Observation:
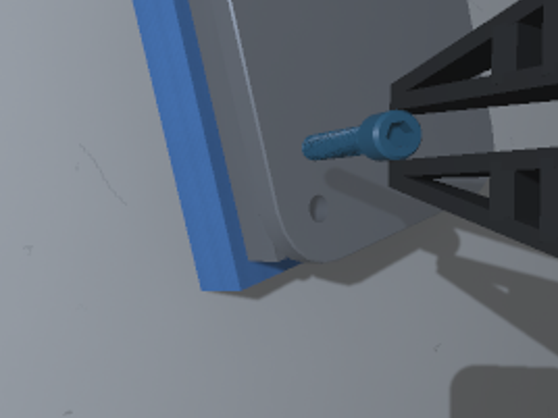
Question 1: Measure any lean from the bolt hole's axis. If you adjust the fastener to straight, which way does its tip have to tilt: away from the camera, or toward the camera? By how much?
Toward the camera, 21 degrees

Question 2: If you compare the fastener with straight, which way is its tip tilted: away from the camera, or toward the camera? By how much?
Away from the camera, 21 degrees

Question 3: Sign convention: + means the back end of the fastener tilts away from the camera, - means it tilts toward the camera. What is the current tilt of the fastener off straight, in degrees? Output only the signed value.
-21

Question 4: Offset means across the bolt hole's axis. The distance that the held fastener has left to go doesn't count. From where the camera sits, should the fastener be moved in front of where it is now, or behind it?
behind

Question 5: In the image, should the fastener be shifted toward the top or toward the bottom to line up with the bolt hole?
Toward the bottom

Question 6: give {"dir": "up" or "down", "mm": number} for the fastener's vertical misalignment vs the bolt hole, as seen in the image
{"dir": "up", "mm": 12.2}
